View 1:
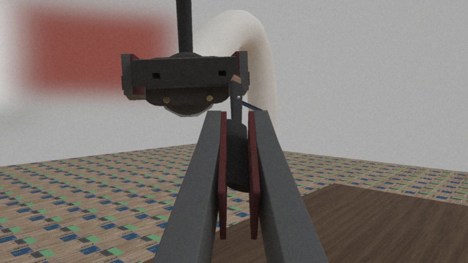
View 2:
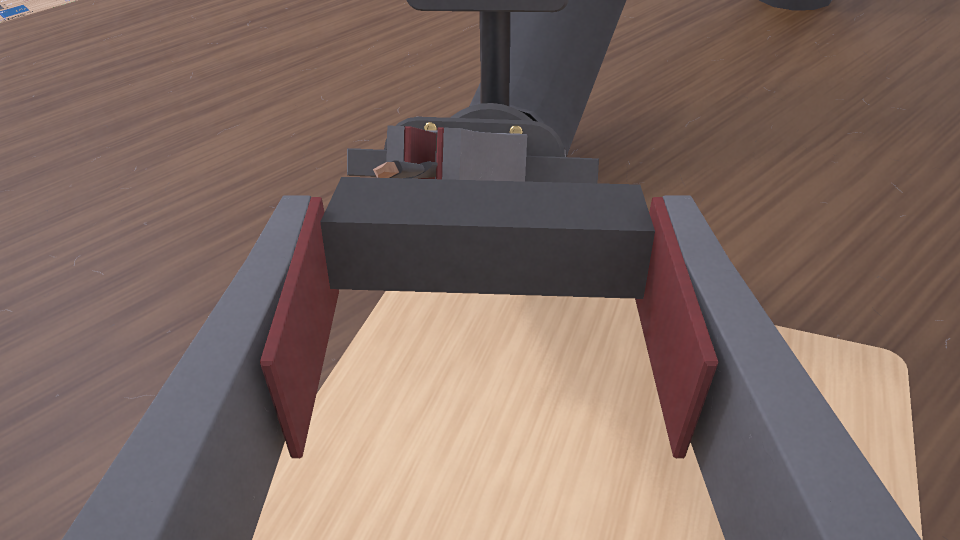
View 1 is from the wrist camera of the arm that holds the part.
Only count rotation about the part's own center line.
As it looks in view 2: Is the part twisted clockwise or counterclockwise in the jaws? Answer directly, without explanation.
counterclockwise
